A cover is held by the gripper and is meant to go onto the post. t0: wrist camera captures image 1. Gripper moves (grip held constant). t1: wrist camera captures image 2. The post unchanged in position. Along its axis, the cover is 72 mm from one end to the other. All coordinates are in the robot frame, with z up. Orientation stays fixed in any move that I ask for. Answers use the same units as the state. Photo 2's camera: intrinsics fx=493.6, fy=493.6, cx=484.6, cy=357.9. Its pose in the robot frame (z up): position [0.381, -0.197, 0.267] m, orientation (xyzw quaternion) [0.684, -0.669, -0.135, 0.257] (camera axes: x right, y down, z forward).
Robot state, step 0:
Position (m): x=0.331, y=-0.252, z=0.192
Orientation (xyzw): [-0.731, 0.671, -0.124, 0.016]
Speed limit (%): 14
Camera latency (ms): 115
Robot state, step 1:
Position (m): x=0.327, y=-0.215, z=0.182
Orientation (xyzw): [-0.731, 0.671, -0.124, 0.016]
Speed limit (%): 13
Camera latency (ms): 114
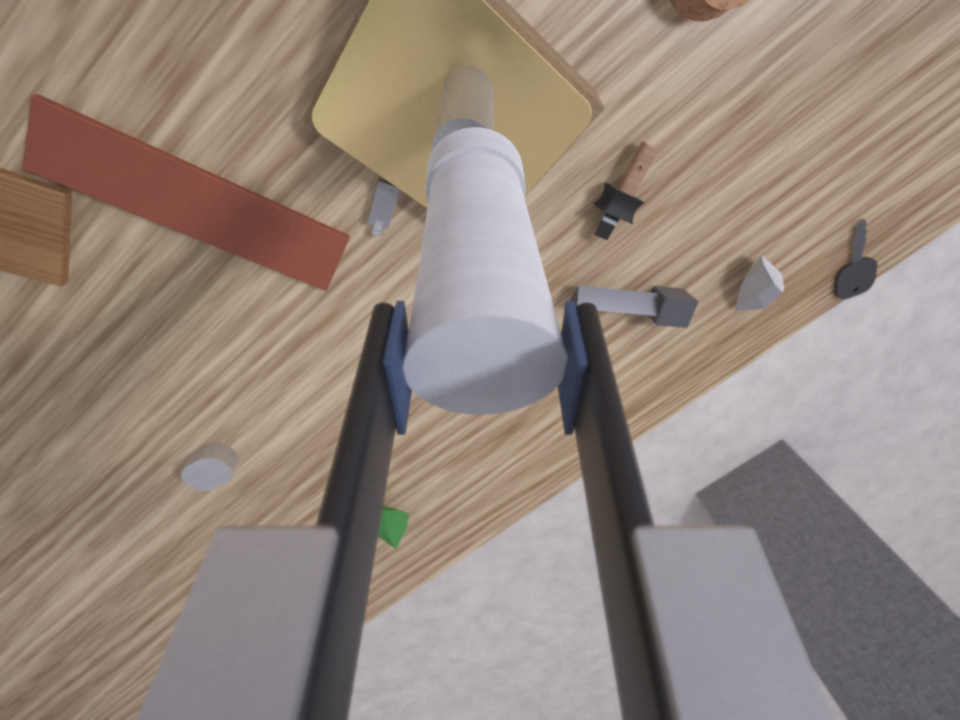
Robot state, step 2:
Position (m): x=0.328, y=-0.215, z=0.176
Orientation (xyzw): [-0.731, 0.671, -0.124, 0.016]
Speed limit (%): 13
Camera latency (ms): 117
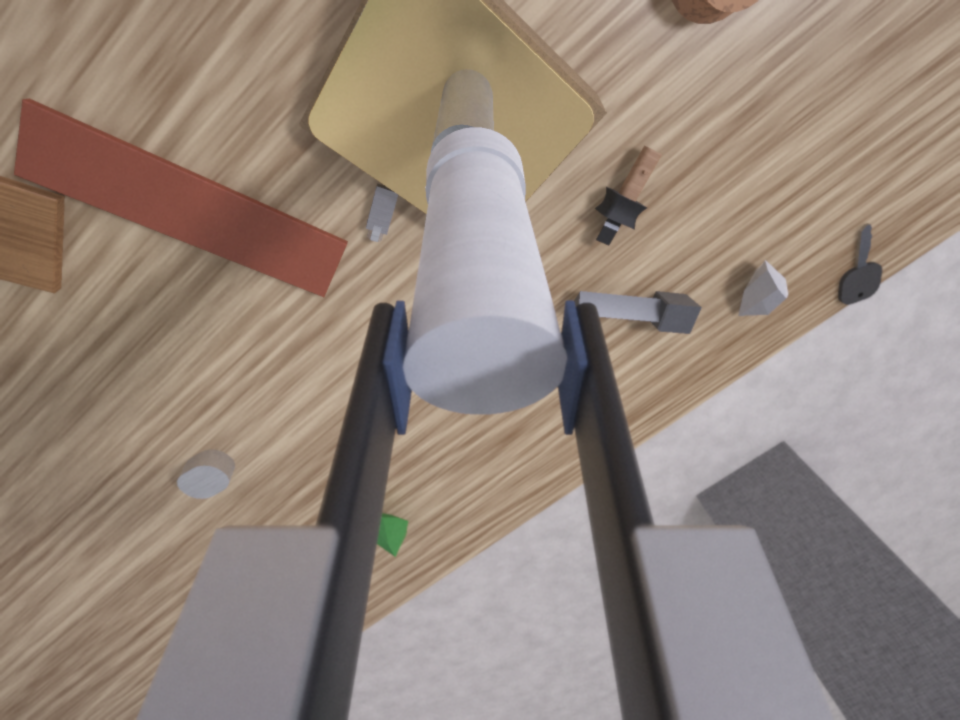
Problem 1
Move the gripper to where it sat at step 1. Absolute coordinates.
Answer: x=0.327, y=-0.215, z=0.182

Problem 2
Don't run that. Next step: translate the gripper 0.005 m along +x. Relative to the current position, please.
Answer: x=0.005, y=0.000, z=0.000
